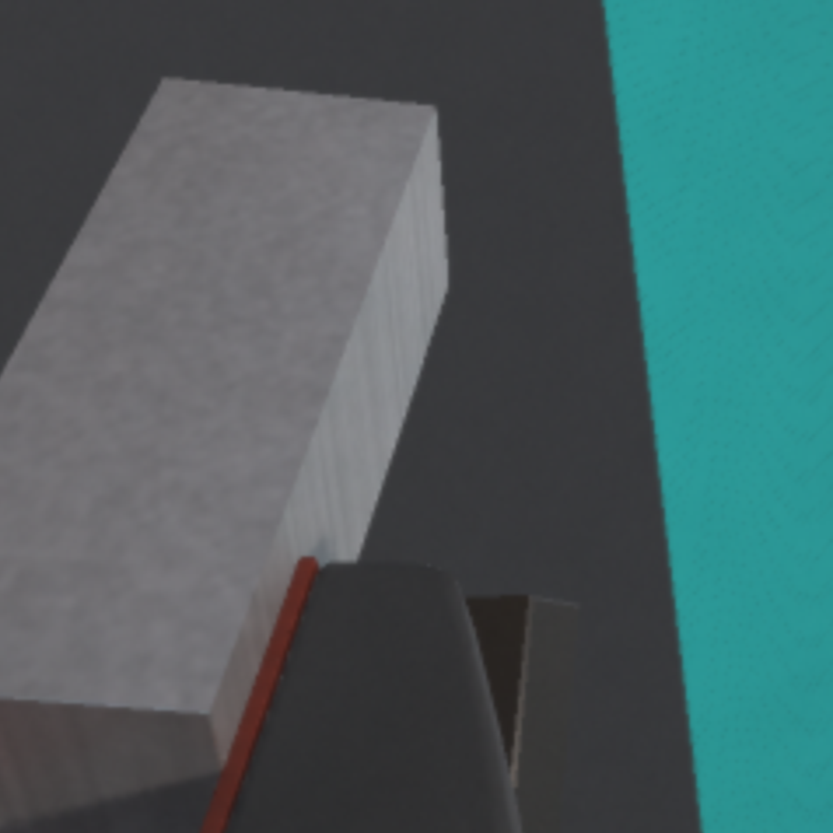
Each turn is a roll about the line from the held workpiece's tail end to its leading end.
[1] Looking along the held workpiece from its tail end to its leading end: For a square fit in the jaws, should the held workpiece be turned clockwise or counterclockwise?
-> counterclockwise
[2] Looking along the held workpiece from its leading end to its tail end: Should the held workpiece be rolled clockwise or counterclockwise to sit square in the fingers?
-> clockwise
